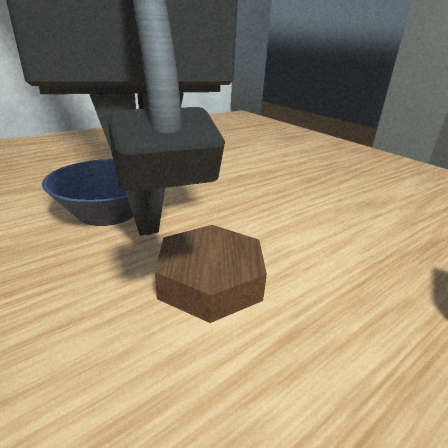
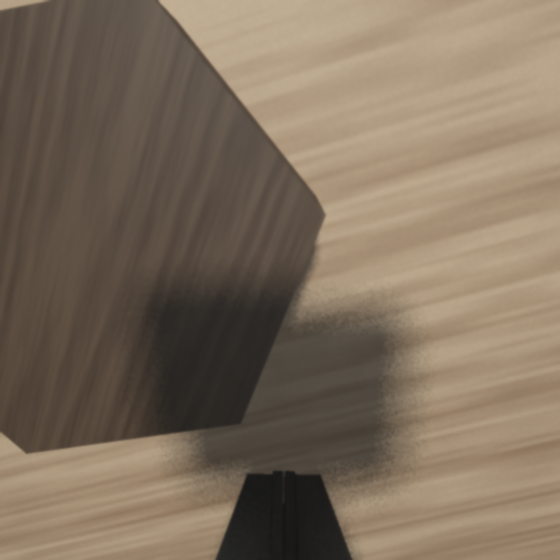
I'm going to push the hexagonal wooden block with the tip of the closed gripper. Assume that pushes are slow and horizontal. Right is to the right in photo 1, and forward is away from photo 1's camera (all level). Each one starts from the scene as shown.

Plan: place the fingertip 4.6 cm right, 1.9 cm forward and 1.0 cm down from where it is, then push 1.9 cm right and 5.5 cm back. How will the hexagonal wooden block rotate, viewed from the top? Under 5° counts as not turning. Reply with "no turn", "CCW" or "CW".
CW

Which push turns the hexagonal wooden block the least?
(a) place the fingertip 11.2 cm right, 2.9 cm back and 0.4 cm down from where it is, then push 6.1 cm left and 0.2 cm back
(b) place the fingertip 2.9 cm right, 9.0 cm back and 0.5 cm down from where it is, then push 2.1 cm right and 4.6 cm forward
(b)

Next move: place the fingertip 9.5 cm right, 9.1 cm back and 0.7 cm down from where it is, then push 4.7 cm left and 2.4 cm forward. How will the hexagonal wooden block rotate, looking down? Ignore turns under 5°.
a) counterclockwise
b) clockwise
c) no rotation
b
